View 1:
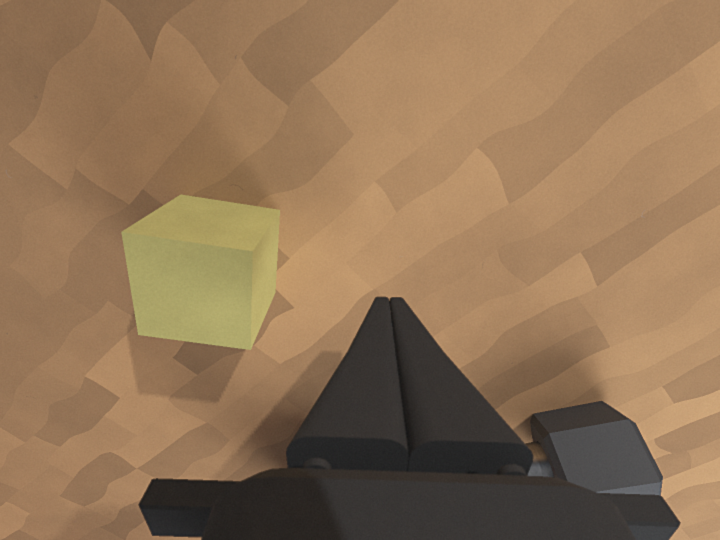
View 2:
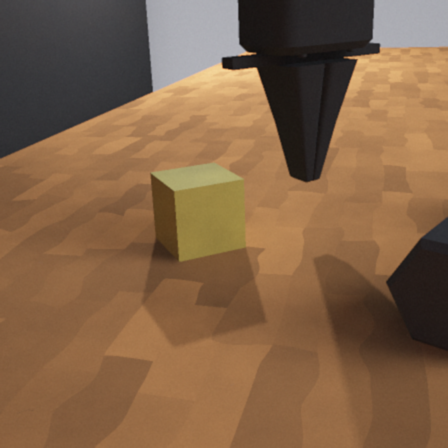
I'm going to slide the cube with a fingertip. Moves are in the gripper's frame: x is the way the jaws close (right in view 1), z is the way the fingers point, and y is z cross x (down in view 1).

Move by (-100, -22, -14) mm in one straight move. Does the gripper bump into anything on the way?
Yes.
